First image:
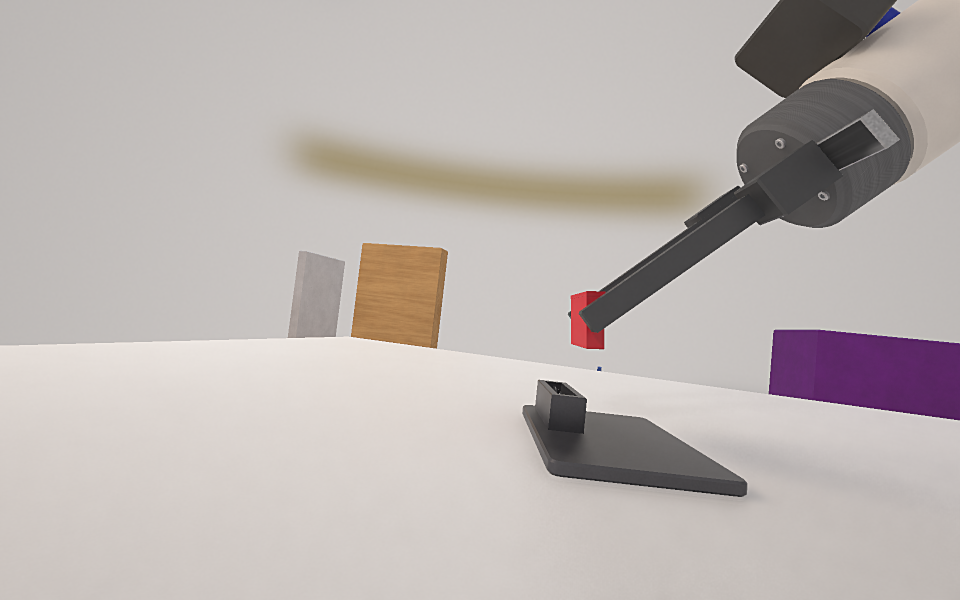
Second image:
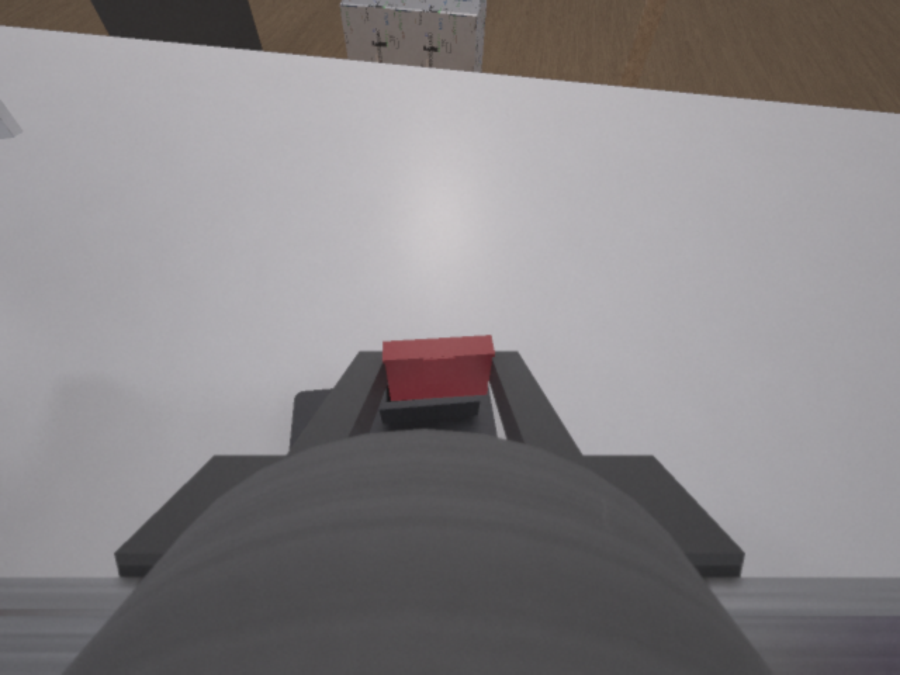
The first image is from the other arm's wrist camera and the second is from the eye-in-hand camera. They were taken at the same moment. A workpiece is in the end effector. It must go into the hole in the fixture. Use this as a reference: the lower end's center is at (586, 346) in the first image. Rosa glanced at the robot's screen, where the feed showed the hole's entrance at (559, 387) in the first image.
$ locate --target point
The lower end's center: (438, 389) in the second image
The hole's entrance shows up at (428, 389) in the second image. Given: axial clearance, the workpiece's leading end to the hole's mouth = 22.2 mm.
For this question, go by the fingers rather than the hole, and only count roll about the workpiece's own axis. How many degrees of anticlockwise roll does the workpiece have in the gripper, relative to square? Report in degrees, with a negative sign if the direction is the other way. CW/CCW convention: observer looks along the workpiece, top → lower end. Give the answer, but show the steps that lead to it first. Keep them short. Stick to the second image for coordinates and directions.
Across its lower end, its midline runs from (391, 392) to (485, 386)
Square in the fingers, that would run from (391, 389) to (485, 389)
So it's rolled about 5° anticlockwise
Answer: +5

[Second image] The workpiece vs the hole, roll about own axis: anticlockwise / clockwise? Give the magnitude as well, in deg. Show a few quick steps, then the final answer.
Across its lower end, its midline runs from (391, 392) to (485, 386)
Matched to the hole, that would run from (391, 393) to (485, 385)
So it's rolled about 1° clockwise
Answer: 1 degree clockwise

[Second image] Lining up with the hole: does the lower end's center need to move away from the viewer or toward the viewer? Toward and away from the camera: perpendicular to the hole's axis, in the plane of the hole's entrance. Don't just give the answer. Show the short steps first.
The second image: lower end at (438, 389), hole at (428, 389)
The first image: lower end at (586, 346), hole at (559, 387)
Let g be the gap along the axis, d the offset away from the second image's camera, and s the offset to the right in the second image
s ≈ 4.4 mm
In the second image it looks -0.2 mm out along the axis: 0.47 g + 0.88 d - 0.02 s = -0.2
In the first image it looks 22.8 mm out along the axis: 0.99 g - 0.02 d + 0.14 s = 22.8
Solving: g = 22.2 mm, d = -12.0 mm
Answer: Away

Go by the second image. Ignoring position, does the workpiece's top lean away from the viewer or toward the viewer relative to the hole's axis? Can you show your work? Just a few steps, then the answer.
Lower end at (438, 389)
20 mm back along its center line: (438, 359)
If it were straight, that would be at (438, 364)
The difference has a component of 4.4 px away from the viewer
At about 2.26 px/mm, that's 4.4 / 2.26 = 1.9 mm
Its top leans asin(1.9 / 20) = 5° that way, so its lower end points toward the viewer
Answer: Away
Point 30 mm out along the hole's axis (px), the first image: (565, 329)
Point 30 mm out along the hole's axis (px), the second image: (427, 355)
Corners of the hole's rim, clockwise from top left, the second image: (385, 384), (469, 377), (471, 394), (386, 402)
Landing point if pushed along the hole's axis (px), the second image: (438, 412)
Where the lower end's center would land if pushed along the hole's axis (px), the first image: (582, 389)

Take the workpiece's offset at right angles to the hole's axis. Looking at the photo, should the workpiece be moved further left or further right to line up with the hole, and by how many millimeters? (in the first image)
Further left, 11.1 mm

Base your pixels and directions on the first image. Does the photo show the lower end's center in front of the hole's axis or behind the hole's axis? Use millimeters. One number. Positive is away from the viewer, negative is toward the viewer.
+6.2
